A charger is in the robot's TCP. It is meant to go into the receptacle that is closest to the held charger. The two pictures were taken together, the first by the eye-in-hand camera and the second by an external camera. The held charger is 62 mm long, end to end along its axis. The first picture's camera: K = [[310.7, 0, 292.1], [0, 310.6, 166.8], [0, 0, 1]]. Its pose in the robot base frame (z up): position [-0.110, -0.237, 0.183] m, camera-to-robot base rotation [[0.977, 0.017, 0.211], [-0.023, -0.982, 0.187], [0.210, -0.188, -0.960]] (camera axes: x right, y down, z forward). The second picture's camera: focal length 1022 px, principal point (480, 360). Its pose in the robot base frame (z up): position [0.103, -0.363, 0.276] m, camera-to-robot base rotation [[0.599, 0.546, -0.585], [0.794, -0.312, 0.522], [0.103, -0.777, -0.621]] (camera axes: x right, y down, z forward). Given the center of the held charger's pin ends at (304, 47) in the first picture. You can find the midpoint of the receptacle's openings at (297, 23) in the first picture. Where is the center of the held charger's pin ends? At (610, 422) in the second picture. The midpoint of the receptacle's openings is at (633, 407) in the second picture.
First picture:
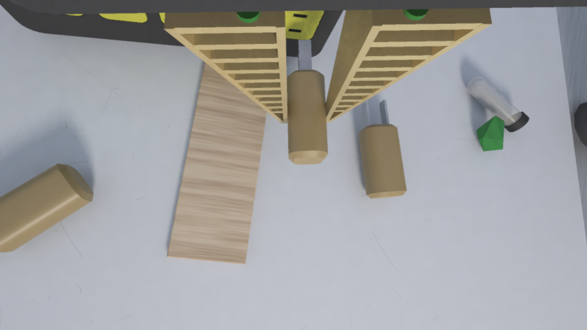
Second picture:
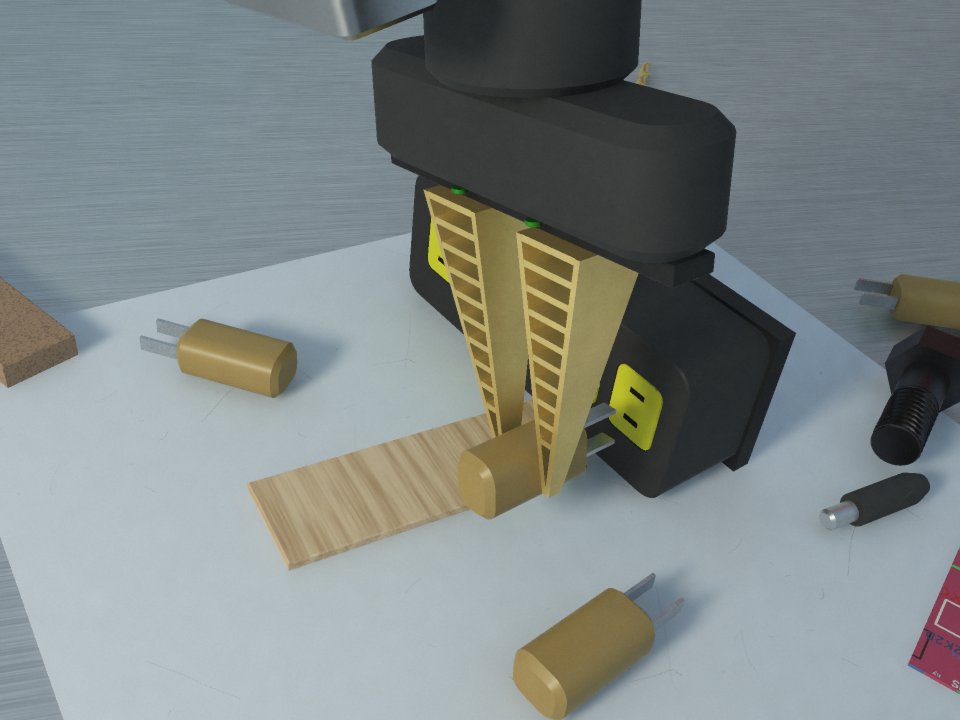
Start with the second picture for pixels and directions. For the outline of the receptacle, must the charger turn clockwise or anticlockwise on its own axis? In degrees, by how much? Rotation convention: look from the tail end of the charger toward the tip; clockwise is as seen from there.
Clockwise, 12°

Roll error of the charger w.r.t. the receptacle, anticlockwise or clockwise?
Anticlockwise

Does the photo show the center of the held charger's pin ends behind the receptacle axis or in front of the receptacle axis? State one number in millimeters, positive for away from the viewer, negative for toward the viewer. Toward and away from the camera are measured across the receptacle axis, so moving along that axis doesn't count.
-3.1

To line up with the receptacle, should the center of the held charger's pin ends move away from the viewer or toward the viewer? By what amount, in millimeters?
Away, 3.1 mm

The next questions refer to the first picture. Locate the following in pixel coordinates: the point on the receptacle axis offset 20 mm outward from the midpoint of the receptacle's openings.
(298, 57)

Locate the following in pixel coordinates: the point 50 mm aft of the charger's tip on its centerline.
(307, 137)

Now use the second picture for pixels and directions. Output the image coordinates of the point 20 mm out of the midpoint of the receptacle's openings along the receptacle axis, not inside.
(593, 426)

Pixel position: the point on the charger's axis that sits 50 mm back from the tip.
(499, 474)

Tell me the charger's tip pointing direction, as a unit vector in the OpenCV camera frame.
[0.79, -0.31, 0.52]

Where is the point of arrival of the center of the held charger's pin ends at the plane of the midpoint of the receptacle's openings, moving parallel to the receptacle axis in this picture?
(639, 408)

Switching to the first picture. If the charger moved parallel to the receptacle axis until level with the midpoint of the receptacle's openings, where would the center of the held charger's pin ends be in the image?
(303, 22)
